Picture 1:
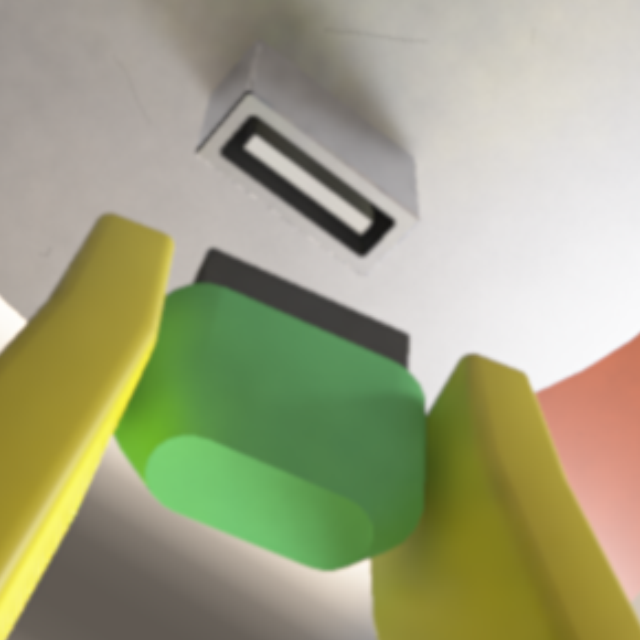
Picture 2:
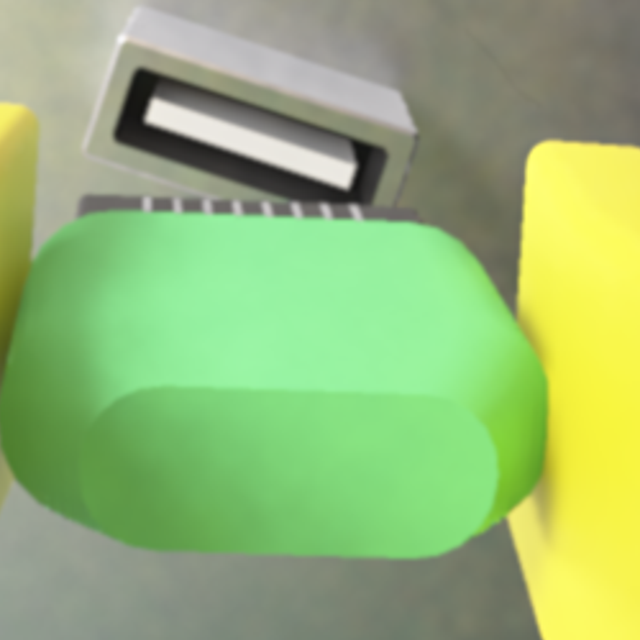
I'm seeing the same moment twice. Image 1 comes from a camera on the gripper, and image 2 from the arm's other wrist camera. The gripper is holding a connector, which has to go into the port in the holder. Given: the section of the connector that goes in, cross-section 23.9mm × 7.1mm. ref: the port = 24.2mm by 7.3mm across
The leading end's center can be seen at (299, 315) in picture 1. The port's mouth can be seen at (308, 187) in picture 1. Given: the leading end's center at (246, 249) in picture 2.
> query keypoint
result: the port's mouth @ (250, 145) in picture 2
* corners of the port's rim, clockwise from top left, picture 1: (251, 111), (399, 222), (362, 260), (216, 152)
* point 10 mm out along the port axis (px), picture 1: (306, 224)
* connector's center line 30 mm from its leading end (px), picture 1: (265, 478)
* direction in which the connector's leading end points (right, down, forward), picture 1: [0.08, -0.43, 0.90]
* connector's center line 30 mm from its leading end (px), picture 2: (283, 437)
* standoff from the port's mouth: 31 mm
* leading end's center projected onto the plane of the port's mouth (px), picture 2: (250, 145)
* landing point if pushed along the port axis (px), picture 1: (308, 187)
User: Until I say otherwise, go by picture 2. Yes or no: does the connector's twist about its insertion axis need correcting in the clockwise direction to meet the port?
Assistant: Yes
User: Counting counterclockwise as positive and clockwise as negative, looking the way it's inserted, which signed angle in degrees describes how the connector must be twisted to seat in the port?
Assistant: -15°
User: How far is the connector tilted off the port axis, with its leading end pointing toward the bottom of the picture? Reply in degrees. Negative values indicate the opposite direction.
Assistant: -1
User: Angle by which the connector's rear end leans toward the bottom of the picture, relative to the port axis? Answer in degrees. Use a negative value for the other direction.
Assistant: 1
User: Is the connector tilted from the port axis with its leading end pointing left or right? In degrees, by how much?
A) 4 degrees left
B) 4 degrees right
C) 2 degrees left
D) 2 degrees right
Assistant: A
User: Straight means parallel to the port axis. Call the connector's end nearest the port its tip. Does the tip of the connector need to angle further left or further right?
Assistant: Further right
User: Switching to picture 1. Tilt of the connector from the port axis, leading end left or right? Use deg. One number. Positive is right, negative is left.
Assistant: 4
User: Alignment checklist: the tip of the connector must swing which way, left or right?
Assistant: left
